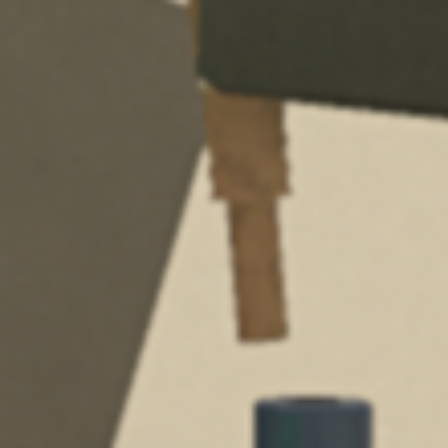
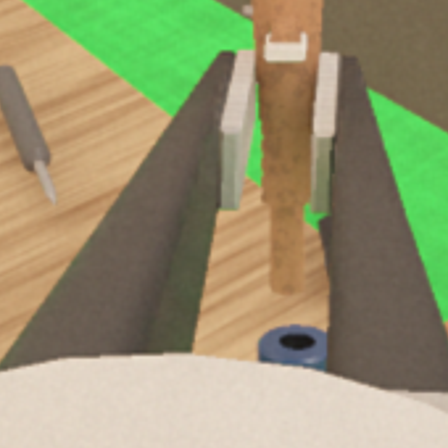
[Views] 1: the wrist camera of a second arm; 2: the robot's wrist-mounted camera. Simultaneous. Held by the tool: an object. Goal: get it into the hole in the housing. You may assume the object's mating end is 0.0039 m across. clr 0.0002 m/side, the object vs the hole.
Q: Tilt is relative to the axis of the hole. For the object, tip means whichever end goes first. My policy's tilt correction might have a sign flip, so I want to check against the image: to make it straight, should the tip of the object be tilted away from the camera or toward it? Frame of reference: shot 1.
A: The tip should be tilted toward the camera.
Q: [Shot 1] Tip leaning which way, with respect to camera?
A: Away from the camera.
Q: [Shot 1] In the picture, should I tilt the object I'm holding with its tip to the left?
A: Yes
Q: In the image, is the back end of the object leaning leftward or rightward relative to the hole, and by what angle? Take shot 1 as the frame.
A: Leftward, 5°
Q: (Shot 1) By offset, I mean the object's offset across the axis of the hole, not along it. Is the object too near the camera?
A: Yes
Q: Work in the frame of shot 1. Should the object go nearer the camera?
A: No
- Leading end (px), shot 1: (263, 340)
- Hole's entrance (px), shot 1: (313, 400)
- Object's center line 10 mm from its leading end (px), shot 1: (252, 207)
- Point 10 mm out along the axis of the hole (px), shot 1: (315, 267)
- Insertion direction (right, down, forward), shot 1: [-0.01, 1.00, 0.04]
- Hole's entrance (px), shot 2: (297, 341)
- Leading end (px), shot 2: (287, 289)
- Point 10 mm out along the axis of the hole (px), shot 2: (300, 258)
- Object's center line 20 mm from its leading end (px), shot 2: (287, 119)
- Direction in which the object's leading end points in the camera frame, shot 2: [0.00, 1.00, 0.09]
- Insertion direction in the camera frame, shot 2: [-0.05, 0.98, 0.18]
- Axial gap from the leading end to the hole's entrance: 0.0046 m
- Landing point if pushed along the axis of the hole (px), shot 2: (286, 326)
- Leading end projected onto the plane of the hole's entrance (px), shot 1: (262, 401)
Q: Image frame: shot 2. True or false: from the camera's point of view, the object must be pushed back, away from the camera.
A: False
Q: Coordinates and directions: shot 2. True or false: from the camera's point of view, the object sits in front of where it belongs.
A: False
